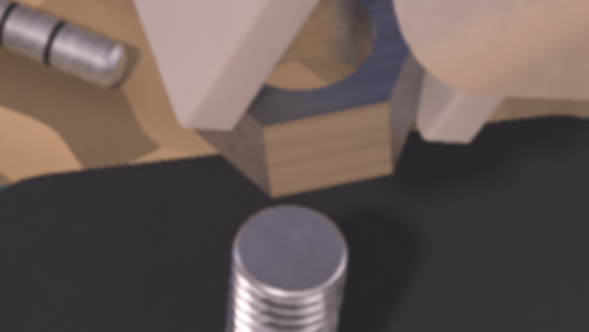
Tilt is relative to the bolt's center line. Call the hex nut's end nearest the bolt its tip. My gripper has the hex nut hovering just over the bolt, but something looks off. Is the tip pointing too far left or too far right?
Too far right.
